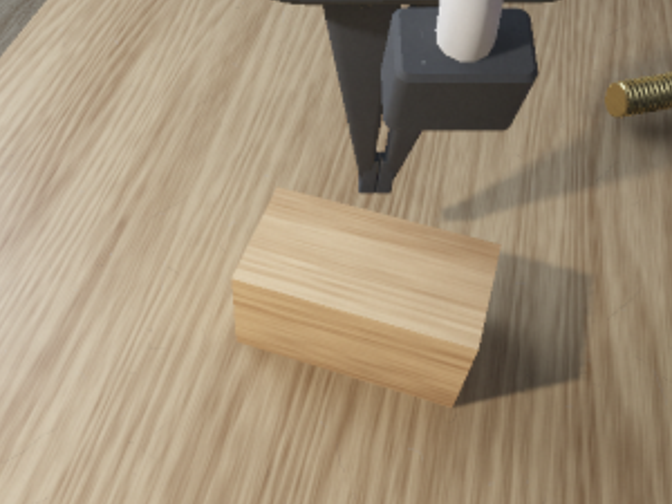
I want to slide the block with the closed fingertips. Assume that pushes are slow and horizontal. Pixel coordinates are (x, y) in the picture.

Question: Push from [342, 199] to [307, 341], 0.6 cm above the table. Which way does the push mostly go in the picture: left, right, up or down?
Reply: down

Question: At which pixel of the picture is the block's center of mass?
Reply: [362, 295]

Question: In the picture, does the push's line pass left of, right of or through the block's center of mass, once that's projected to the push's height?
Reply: Left of it

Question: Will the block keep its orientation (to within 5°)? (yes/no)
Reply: no
